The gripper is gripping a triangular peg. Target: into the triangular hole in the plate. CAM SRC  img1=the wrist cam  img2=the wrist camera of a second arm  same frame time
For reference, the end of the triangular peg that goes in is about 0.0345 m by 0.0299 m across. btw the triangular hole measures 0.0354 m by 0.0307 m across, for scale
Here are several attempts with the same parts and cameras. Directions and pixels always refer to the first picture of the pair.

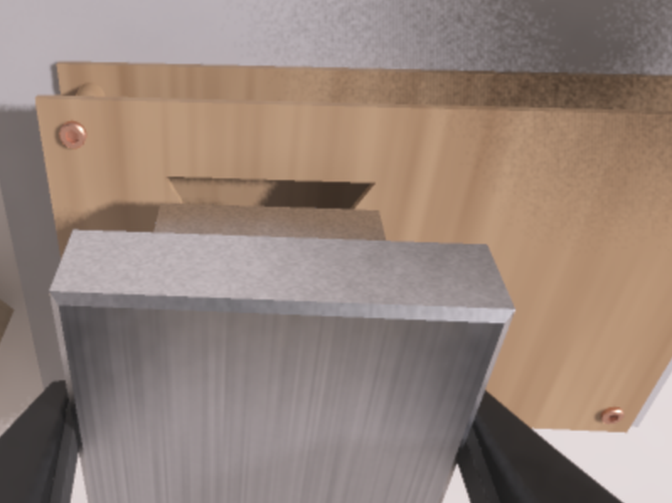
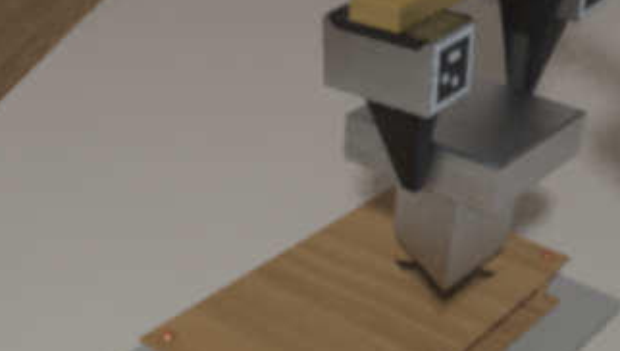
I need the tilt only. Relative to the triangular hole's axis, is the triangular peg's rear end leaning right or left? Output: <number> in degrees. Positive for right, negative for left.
-0.1
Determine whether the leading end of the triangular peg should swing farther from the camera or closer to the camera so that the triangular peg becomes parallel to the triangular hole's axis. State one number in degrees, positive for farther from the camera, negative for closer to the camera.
0.0
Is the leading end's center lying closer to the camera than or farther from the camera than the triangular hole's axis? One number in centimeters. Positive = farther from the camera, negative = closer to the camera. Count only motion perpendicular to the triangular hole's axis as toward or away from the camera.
0.0
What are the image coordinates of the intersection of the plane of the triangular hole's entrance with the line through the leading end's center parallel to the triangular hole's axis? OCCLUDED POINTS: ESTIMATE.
[265, 233]

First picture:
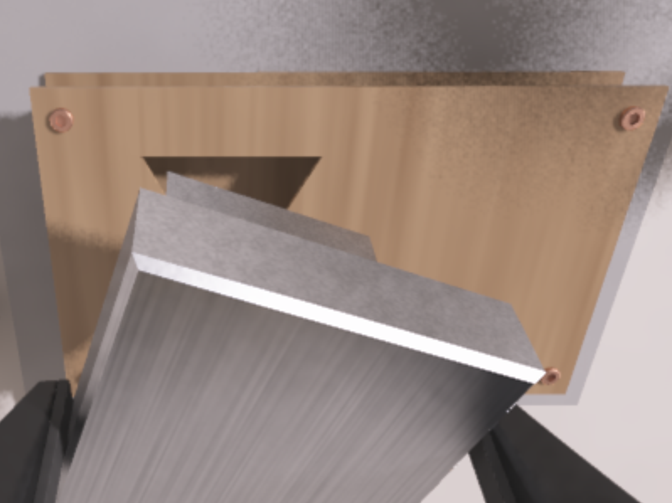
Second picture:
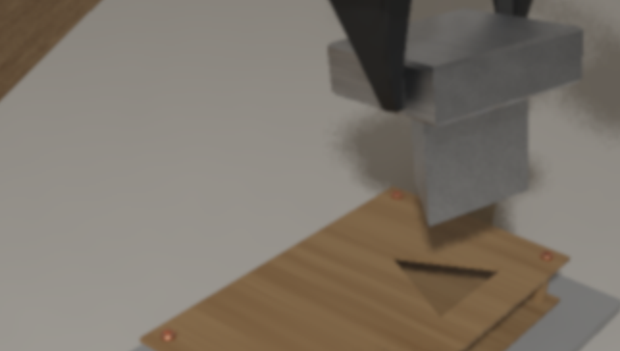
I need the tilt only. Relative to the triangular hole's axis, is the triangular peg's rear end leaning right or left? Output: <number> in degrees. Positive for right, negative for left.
-2.4
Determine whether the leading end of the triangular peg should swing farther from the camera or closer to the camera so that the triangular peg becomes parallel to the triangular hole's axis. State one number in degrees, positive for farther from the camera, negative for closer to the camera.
11.4
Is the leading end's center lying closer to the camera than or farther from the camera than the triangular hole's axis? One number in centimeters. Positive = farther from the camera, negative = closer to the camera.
-0.1
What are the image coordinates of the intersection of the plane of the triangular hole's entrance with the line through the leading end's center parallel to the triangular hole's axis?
[239, 201]

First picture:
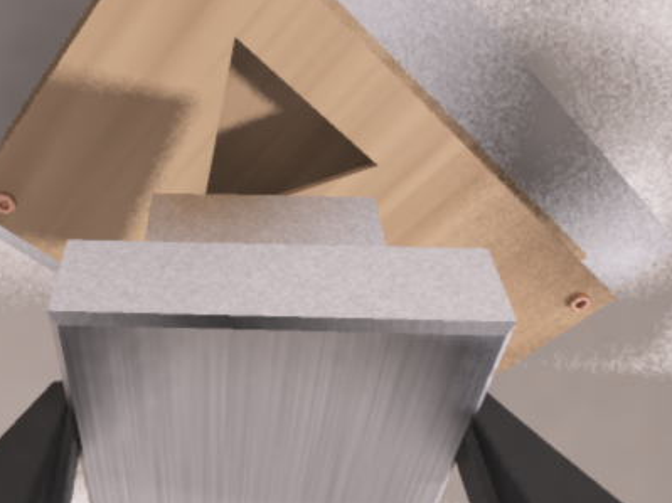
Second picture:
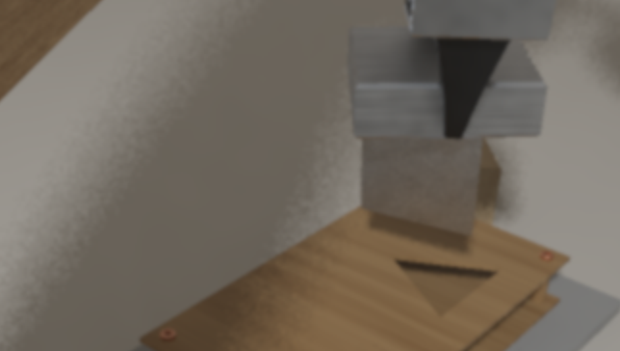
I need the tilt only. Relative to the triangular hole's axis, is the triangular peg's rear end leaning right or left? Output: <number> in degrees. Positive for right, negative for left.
-2.5
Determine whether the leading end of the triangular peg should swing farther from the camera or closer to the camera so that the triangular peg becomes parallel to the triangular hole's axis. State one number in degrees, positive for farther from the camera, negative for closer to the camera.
2.1
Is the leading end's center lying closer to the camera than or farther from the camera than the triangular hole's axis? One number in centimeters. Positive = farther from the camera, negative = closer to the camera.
0.6
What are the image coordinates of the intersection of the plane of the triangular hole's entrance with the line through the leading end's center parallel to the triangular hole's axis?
[252, 181]

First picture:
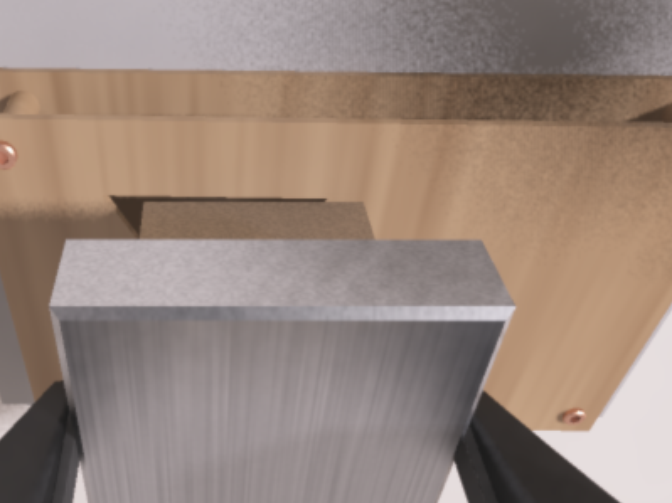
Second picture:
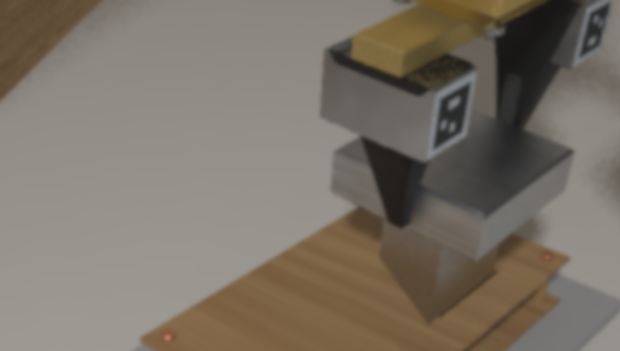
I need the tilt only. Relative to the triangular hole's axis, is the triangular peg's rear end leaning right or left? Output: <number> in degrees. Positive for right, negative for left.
1.7
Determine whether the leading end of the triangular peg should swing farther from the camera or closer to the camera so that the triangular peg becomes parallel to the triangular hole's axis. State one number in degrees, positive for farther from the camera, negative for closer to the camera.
-2.8
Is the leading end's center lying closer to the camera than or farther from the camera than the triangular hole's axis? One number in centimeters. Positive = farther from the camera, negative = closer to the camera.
0.0
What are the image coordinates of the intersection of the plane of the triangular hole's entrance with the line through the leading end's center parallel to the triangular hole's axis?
[250, 251]

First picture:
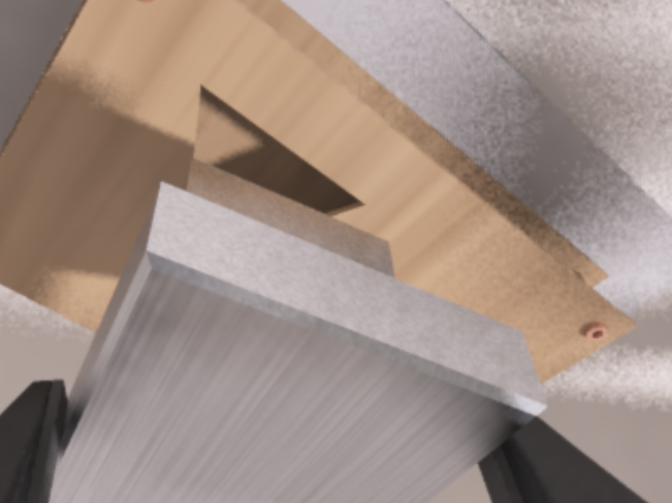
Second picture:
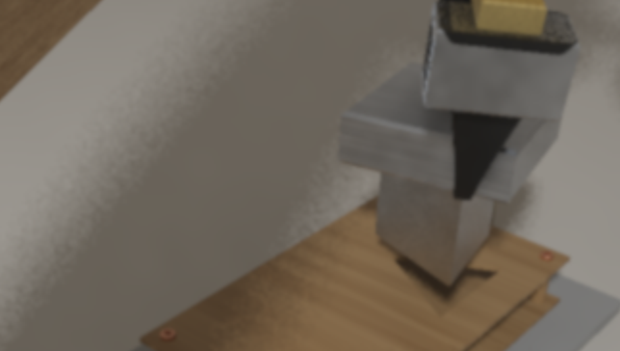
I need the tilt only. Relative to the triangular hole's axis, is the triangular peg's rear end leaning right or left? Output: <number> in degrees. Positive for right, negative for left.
-2.1
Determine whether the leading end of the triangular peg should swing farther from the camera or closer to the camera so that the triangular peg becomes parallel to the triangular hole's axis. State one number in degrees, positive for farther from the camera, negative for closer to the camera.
-0.7
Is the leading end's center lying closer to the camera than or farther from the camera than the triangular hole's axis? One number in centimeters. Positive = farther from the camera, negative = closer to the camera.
0.4
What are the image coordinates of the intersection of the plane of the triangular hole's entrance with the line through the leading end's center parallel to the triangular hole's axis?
[263, 210]

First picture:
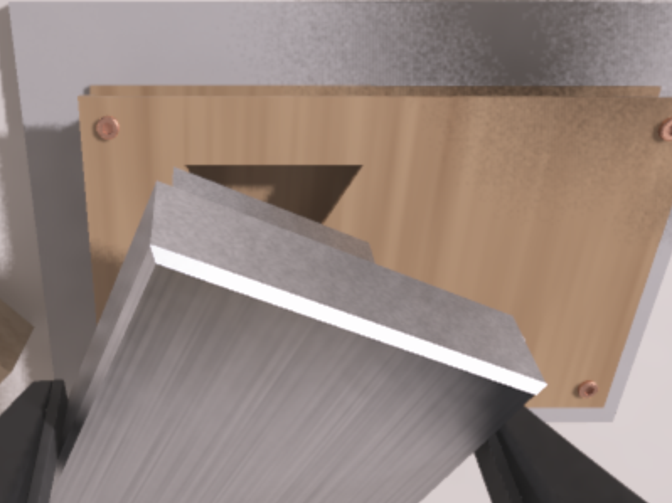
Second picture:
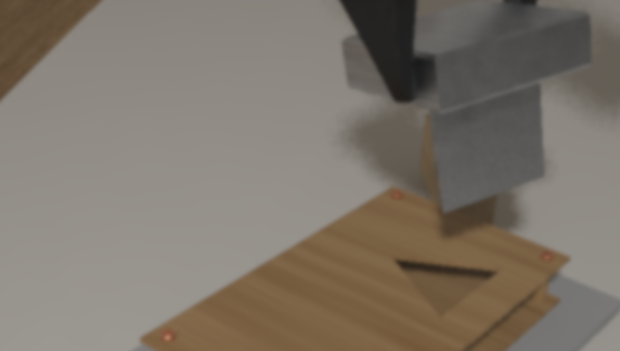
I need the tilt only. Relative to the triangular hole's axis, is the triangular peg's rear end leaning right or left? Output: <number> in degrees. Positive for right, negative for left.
-3.0
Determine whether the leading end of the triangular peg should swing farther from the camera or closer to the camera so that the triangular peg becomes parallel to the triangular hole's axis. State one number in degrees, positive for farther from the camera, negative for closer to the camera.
14.3
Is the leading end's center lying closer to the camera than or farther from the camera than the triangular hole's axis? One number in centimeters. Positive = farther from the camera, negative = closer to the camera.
-0.3
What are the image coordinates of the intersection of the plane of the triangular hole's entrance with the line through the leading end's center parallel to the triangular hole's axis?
[241, 207]
